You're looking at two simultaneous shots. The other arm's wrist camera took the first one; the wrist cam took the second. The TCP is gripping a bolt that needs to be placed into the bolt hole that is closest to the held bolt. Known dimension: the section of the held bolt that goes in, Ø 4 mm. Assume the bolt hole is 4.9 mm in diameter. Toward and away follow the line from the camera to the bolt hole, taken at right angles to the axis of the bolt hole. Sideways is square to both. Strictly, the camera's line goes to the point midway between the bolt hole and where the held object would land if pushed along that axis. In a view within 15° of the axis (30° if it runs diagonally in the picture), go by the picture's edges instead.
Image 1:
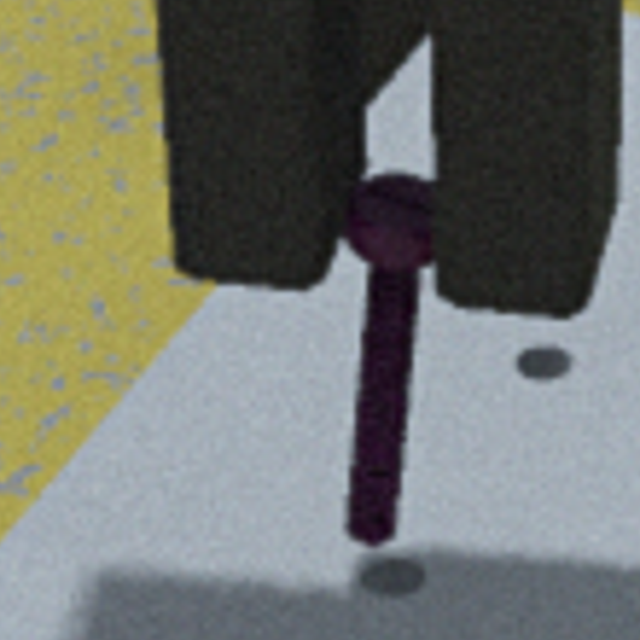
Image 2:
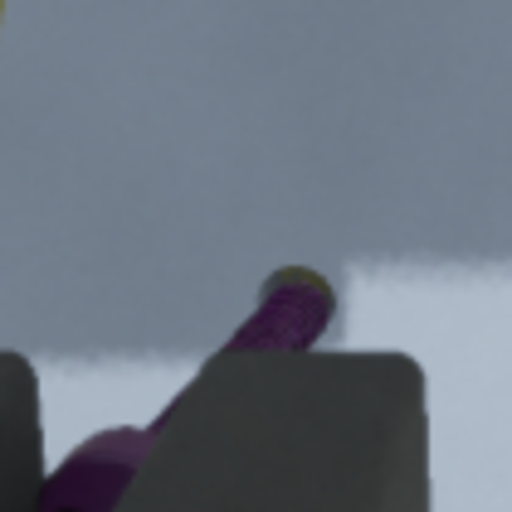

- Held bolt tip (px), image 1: [370, 530]
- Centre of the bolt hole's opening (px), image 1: [393, 577]
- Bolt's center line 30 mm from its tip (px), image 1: [400, 211]
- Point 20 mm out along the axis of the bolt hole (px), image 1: [380, 365]
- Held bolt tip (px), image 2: [299, 311]
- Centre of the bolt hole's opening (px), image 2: [296, 302]
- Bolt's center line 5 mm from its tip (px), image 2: [274, 339]
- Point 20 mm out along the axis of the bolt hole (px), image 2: [237, 433]
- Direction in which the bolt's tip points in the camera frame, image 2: [0.10, -0.22, 0.97]
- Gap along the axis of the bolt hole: 5.7 mm
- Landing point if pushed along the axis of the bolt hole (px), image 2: [313, 278]
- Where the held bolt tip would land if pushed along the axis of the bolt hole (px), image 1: [374, 589]
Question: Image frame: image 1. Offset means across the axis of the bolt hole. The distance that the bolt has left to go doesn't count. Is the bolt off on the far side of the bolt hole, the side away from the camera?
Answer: No
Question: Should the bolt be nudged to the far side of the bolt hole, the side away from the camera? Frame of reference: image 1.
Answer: Yes
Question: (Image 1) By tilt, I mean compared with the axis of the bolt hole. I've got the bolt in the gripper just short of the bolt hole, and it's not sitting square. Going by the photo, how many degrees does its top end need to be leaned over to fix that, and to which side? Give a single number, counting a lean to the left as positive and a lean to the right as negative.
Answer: 7°
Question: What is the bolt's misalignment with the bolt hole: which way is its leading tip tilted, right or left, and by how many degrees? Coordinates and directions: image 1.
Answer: Left, 7 degrees
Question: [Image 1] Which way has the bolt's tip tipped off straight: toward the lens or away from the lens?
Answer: Away from the lens, by 3°.
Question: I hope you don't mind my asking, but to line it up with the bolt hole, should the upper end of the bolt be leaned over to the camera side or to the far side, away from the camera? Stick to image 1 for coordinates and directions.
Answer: Far side
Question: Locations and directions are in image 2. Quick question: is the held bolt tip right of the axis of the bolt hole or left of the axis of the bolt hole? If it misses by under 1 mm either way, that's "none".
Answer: none
